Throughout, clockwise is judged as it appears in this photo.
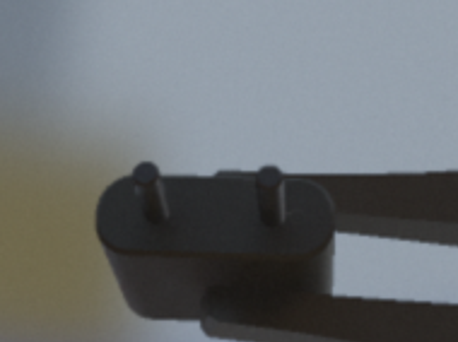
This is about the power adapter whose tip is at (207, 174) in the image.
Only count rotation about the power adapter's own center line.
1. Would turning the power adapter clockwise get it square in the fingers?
No
